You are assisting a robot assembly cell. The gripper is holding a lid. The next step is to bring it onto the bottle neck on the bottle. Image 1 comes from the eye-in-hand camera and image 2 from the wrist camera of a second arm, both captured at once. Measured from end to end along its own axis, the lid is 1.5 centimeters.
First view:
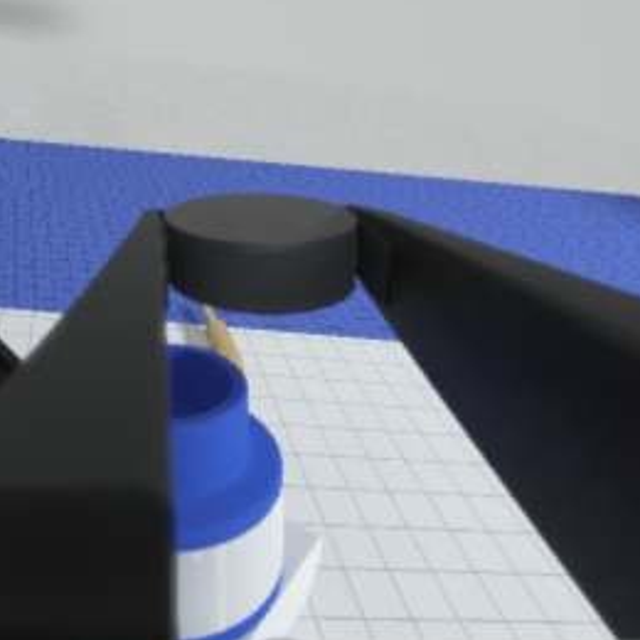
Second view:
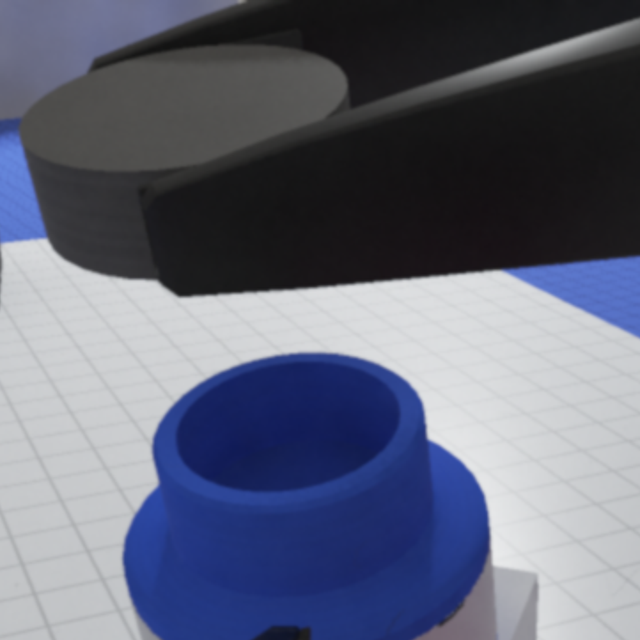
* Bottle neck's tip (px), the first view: (167, 379)
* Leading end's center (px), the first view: (258, 276)
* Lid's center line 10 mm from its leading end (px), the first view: (258, 234)
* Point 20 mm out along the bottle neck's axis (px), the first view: (166, 298)
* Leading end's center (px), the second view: (203, 205)
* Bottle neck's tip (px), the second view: (287, 422)
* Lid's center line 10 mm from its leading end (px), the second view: (190, 136)
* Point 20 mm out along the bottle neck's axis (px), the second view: (265, 293)
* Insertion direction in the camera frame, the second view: [0.10, 0.81, 0.58]
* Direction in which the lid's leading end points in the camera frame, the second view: [0.10, 0.81, 0.58]
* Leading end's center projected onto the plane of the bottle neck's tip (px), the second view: (231, 351)
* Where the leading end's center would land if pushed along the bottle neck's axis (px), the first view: (258, 371)
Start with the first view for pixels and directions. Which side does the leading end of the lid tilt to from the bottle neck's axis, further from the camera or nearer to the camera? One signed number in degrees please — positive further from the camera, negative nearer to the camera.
0
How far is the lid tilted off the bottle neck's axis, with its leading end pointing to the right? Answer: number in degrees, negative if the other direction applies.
0
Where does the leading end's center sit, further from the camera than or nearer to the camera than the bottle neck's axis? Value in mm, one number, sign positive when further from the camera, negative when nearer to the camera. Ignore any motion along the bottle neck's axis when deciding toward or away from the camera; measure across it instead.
5
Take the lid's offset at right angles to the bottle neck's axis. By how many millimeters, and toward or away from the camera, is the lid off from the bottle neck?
5 mm away from the camera.
